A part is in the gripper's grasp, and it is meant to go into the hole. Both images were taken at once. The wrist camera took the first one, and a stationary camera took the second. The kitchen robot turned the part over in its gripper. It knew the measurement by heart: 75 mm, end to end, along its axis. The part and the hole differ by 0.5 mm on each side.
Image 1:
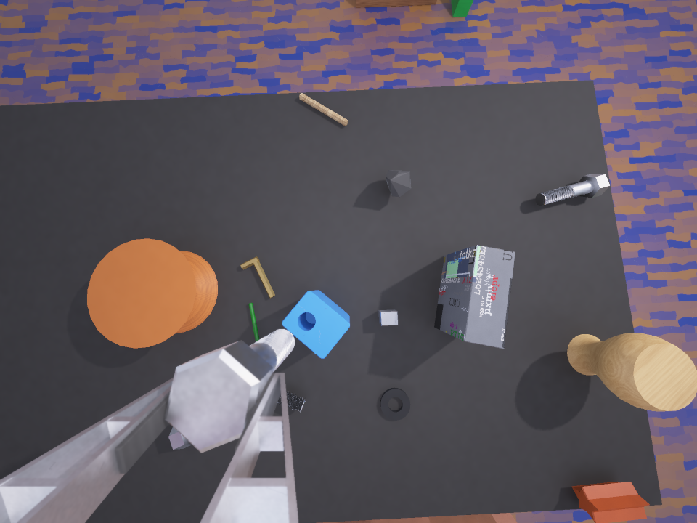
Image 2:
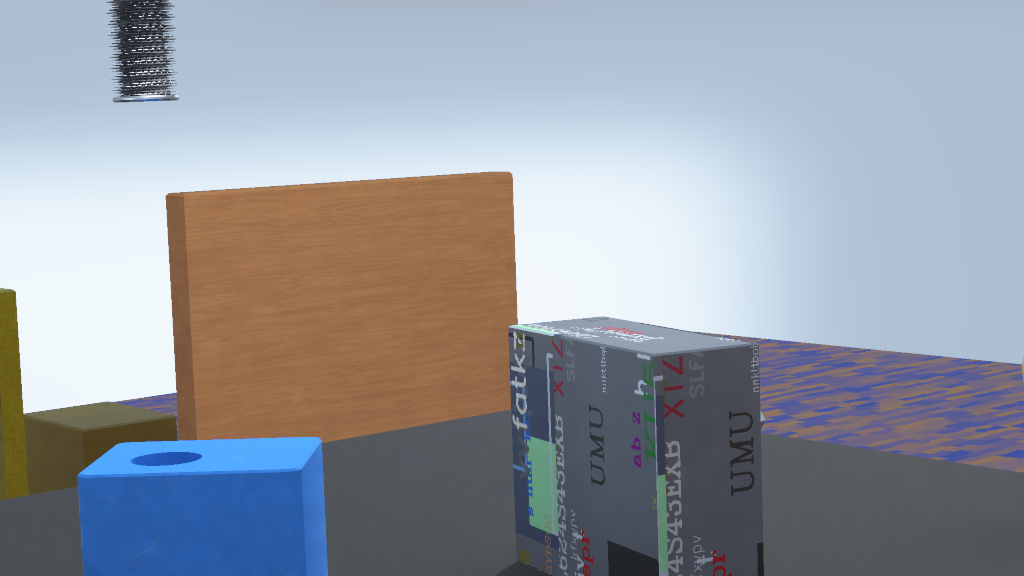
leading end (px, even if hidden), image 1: (281, 342)
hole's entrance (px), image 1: (306, 321)
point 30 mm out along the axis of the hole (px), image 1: (300, 326)
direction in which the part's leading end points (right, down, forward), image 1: [0.00, 0.10, 0.99]
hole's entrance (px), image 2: (166, 458)
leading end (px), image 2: (146, 101)
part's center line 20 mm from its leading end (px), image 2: (141, 14)
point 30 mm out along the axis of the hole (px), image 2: (159, 333)
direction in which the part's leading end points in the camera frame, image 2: [0.04, 0.99, 0.10]
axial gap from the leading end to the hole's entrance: 84.6 mm
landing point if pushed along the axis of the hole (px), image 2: (166, 458)
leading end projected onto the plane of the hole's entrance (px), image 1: (306, 321)
